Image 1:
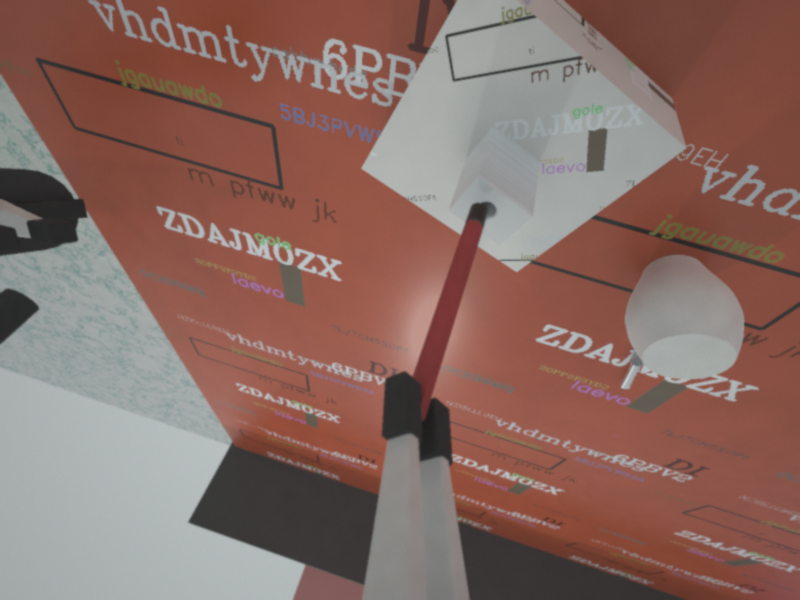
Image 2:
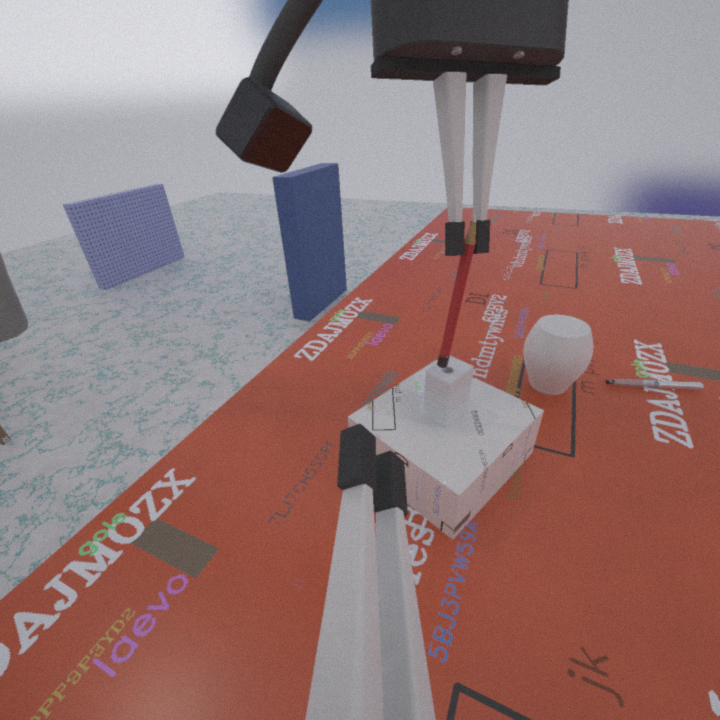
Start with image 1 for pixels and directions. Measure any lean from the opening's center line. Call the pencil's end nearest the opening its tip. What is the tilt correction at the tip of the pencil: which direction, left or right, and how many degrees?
Left, 2.5°
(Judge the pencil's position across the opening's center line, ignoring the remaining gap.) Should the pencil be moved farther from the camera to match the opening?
Yes
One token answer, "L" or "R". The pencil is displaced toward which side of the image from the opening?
L
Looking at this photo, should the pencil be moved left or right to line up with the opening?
It should be moved right.
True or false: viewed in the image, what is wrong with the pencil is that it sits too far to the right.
False
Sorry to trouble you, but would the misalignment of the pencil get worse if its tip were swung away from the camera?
No
